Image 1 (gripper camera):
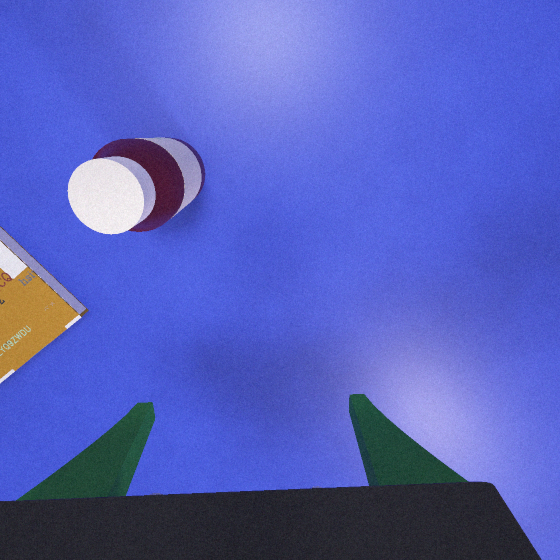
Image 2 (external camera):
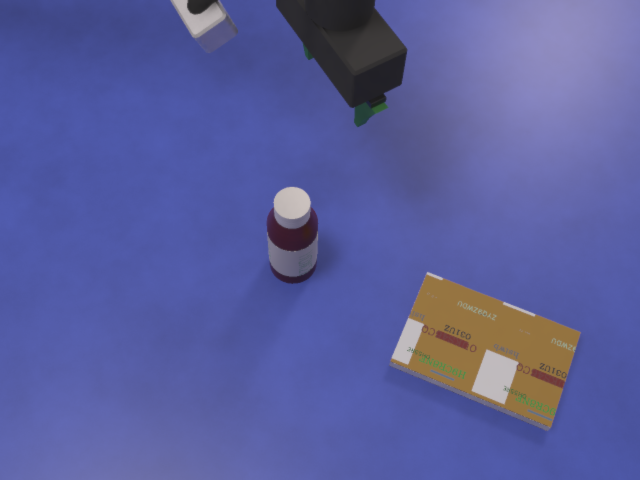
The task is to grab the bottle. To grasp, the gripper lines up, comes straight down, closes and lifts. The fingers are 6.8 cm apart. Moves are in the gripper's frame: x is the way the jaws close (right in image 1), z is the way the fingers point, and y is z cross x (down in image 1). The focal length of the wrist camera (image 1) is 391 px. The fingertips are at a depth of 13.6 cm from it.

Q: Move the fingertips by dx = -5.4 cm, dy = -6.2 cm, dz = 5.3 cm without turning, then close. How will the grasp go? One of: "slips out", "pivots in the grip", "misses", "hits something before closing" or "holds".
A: holds

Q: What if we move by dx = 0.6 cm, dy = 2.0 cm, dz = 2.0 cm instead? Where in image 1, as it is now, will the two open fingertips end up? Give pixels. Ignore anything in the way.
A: [188, 417] and [352, 410]

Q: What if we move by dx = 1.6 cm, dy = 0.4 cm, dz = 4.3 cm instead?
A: [216, 353] and [365, 347]

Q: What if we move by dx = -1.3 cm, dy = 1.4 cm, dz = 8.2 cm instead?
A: [174, 334] and [296, 329]

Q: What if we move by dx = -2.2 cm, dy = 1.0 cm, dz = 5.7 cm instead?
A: [145, 352] and [283, 347]

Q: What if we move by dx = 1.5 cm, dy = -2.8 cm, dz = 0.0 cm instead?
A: [186, 335] and [396, 327]

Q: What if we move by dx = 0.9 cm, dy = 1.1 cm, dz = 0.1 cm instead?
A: [185, 431] and [373, 424]

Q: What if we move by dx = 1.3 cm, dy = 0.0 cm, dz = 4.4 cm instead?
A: [210, 344] and [359, 338]
